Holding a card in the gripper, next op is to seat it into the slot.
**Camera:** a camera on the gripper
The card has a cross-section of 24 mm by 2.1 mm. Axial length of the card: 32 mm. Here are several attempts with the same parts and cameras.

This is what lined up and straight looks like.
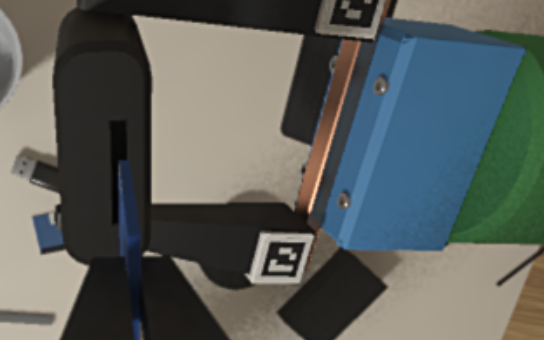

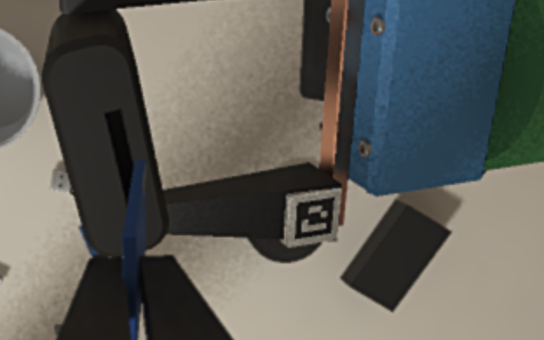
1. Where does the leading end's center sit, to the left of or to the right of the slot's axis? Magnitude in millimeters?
1.7 mm right

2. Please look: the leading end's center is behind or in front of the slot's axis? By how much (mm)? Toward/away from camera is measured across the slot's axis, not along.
1.2 mm behind

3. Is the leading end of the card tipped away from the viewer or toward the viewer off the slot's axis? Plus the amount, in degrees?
0 degrees

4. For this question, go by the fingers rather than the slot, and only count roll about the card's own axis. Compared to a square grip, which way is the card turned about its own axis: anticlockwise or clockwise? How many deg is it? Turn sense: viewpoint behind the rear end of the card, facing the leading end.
0 degrees
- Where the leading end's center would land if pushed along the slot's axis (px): (133, 166)

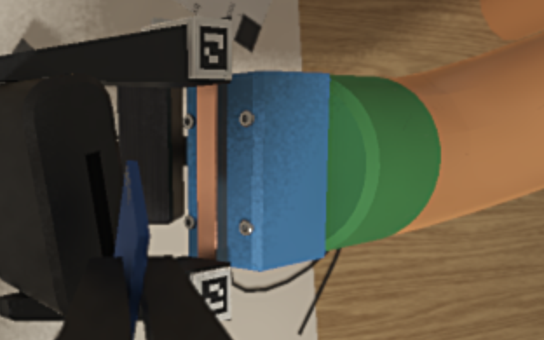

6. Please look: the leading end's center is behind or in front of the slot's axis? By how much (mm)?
2.0 mm in front

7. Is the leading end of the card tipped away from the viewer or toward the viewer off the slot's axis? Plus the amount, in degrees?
21 degrees away

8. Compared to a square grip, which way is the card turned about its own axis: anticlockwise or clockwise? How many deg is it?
8 degrees clockwise
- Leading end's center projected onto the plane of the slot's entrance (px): (94, 208)

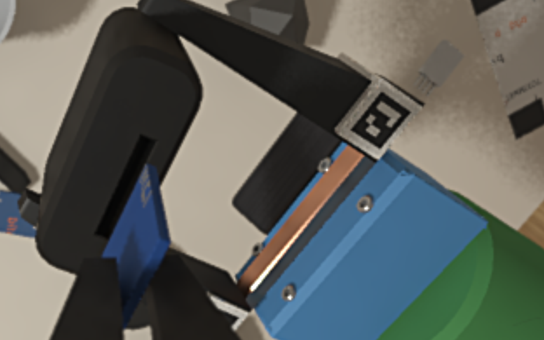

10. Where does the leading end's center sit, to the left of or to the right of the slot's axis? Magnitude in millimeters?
0.2 mm left

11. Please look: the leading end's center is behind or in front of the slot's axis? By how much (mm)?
0.4 mm behind

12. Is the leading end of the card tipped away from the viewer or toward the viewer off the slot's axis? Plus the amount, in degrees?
0 degrees

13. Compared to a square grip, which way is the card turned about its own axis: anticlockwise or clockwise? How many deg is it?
24 degrees clockwise
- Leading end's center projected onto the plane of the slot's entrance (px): (124, 191)

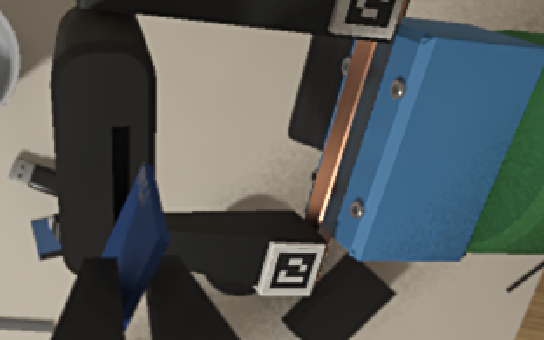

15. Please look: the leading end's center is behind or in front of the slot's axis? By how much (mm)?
2.2 mm behind

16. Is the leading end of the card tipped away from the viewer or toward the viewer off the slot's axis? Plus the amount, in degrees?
0 degrees

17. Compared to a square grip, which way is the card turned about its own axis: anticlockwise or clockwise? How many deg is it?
23 degrees clockwise
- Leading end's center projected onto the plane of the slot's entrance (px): (122, 193)

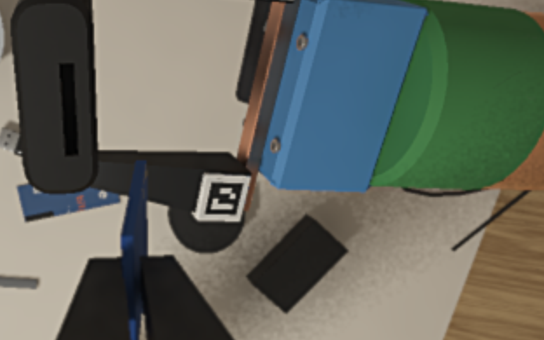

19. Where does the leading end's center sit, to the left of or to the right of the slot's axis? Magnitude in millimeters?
15.6 mm right

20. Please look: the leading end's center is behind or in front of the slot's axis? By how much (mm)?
4.1 mm behind

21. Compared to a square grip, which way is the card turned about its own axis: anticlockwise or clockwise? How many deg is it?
1 degree anticlockwise
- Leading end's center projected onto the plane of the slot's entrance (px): (127, 122)

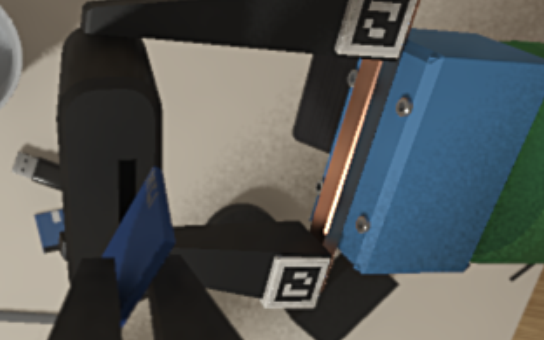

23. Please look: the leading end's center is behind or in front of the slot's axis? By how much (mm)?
3.7 mm in front

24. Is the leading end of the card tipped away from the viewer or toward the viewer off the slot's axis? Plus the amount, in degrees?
4 degrees away

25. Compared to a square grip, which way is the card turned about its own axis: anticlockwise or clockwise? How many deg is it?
28 degrees clockwise
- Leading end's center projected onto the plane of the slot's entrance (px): (127, 199)

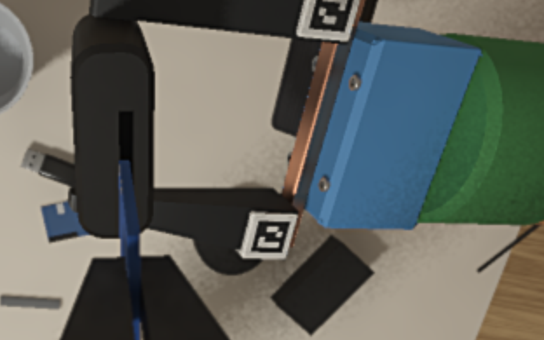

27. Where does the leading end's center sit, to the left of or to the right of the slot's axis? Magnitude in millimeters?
2.4 mm left

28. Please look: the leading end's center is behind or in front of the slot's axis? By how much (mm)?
7.1 mm in front

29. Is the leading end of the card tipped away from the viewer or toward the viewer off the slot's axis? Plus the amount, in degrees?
0 degrees

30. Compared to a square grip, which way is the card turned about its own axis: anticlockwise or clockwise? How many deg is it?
0 degrees
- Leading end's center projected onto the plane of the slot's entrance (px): (115, 134)
